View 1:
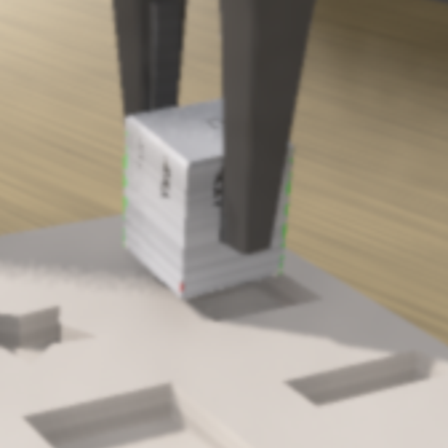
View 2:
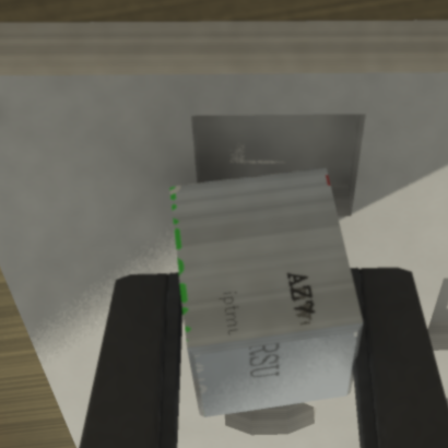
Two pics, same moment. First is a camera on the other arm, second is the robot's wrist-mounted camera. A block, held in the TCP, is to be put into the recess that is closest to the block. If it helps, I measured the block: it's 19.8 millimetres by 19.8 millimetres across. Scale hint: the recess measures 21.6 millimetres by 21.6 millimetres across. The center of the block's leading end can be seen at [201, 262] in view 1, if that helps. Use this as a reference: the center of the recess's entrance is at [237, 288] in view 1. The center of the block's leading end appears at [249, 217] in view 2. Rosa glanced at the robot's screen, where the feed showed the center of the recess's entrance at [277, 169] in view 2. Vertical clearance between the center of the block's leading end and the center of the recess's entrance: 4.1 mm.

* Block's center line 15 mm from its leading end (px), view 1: [206, 178]
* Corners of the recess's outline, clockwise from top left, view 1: [152, 277], [257, 257], [324, 299], [214, 322]
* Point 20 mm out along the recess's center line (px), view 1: [241, 170]
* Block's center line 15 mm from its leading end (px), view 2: [266, 316]
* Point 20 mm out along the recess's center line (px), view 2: [282, 300]
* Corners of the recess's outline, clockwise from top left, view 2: [190, 115], [365, 113], [351, 216], [199, 218]
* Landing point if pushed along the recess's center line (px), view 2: [249, 193]
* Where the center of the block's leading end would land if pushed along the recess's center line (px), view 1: [201, 285]

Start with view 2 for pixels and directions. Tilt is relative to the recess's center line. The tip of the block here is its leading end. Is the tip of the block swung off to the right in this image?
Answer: No.

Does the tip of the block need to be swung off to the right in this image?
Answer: Yes.

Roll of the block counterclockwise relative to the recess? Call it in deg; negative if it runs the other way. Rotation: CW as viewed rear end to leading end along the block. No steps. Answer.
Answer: 1

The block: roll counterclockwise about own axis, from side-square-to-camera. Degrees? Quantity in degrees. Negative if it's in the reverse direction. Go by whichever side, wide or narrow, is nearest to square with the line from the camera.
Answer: -4

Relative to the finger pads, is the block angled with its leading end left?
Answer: Yes

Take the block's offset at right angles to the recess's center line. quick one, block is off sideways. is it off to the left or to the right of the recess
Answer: to the left

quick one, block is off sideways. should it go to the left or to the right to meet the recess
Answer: to the right

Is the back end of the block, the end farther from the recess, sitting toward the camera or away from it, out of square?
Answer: Away from it

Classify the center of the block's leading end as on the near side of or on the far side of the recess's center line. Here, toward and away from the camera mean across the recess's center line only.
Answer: Far side

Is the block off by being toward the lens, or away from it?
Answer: Away from the lens, 4.9 mm.
